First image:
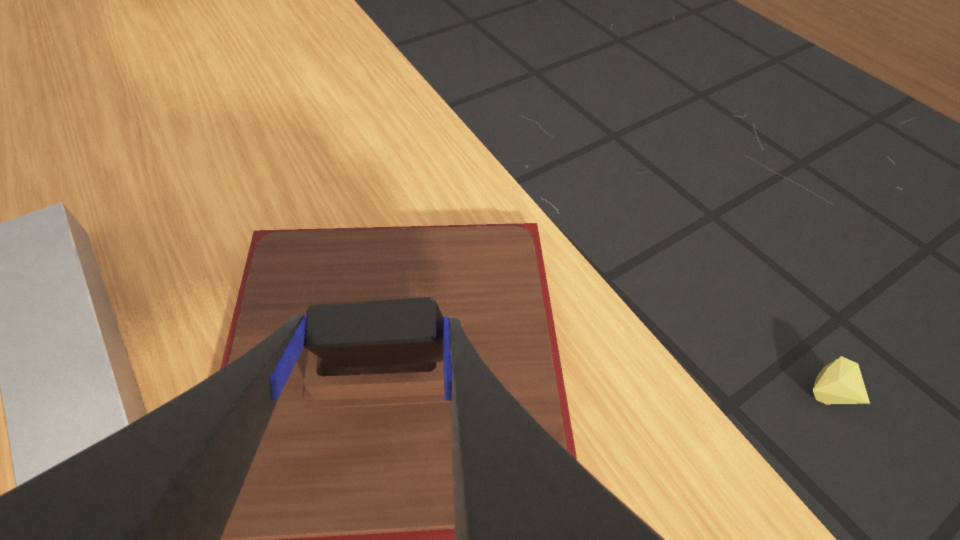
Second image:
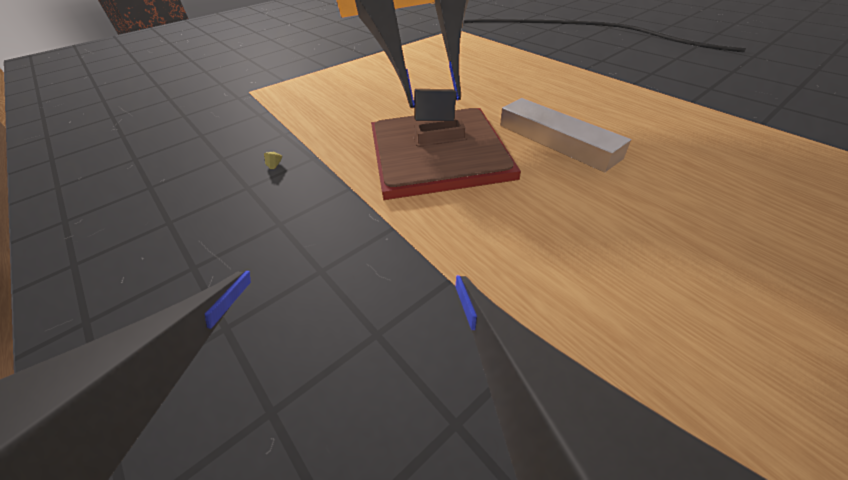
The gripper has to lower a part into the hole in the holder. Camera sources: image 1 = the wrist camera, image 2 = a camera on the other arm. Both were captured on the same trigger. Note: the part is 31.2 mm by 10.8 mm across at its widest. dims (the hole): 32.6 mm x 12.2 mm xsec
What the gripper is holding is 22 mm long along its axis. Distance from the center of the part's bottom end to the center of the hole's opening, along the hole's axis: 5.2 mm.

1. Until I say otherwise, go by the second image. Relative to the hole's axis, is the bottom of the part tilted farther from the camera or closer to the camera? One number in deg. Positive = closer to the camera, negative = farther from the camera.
+16

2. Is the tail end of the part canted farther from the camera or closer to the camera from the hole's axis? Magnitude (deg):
Farther, 16°

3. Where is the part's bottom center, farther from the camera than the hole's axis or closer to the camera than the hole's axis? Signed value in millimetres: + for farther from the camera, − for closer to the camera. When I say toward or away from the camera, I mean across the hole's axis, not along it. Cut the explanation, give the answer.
-0.3

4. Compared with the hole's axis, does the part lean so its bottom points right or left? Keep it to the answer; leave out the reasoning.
Left

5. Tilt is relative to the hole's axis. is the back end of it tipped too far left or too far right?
right
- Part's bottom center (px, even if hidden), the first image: (390, 345)
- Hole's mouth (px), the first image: (377, 354)
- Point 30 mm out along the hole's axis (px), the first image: (362, 291)
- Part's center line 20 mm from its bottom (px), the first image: (371, 324)
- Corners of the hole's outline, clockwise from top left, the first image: (320, 337), (436, 332), (436, 371), (315, 376)
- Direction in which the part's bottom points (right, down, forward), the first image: [0.08, 0.38, 0.92]
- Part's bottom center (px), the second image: (434, 119)
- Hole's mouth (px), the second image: (439, 125)
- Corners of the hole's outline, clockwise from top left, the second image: (418, 124), (457, 119), (461, 126), (420, 132)
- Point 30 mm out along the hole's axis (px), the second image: (438, 87)
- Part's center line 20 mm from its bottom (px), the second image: (435, 92)
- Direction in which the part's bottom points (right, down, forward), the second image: [-0.03, 0.87, 0.50]
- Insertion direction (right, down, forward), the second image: [0.05, 0.70, 0.71]
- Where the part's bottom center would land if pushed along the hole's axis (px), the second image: (434, 126)
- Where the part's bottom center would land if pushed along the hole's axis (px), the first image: (392, 354)

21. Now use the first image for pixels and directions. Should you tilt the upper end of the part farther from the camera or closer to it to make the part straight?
farther

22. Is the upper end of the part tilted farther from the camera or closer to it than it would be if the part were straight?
closer
